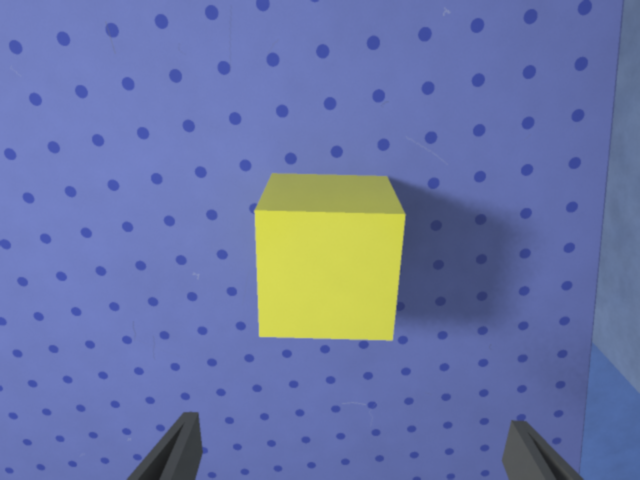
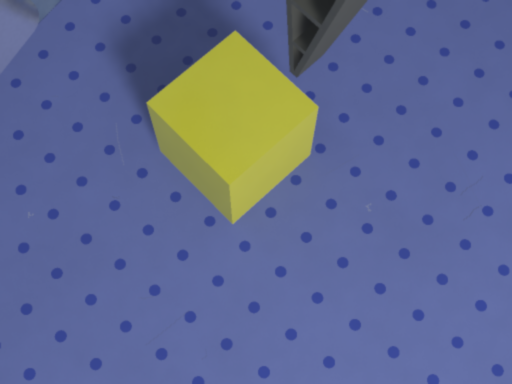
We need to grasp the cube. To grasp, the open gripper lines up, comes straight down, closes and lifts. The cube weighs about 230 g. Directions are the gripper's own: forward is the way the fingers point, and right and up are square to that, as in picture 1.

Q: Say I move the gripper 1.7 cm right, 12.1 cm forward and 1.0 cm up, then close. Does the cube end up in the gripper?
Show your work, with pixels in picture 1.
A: Open fingertips: (290, 240) and (457, 244)
Their height above the table: 2.3 cm
Way in: a finger hits the cube at (283, 259).
Answer: No.

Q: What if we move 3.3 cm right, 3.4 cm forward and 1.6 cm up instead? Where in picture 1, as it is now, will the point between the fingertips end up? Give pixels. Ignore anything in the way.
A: (447, 326)

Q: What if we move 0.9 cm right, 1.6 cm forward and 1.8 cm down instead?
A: (374, 441)

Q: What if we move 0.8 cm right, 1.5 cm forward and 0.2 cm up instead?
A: (375, 394)

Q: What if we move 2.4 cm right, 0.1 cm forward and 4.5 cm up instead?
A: (457, 302)

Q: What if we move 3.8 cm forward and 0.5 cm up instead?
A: (348, 343)

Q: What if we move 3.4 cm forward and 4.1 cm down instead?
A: (343, 447)

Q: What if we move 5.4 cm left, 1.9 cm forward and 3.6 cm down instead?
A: (195, 465)
